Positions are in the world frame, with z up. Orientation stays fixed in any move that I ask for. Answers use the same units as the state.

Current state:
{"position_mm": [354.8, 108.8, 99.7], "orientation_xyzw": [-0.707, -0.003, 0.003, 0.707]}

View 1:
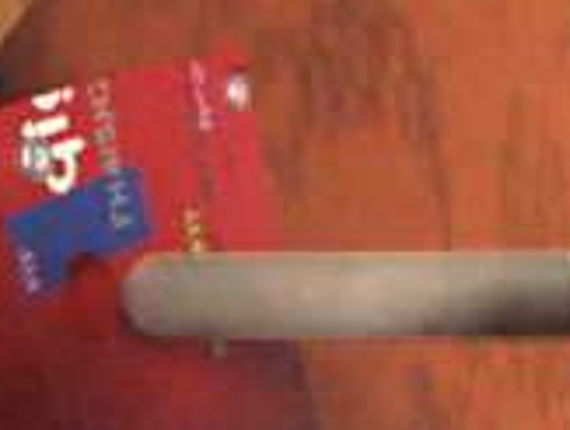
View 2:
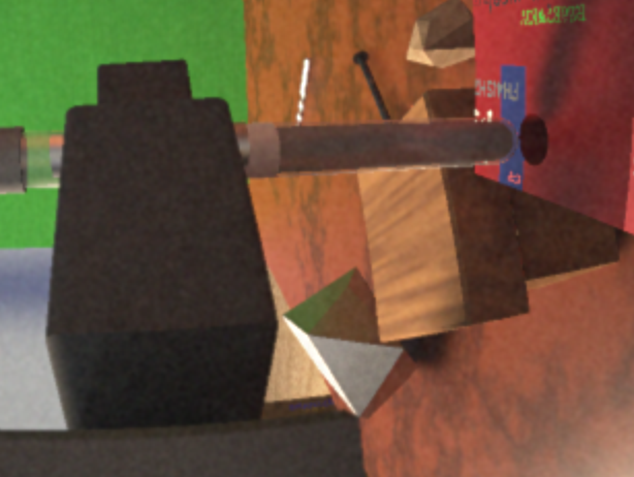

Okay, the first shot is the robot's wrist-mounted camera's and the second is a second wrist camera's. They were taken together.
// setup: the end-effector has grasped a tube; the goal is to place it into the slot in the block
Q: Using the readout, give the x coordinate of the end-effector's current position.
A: 354.8
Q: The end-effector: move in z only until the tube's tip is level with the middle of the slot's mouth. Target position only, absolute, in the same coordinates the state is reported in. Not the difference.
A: [354.8, 108.8, 94.8]
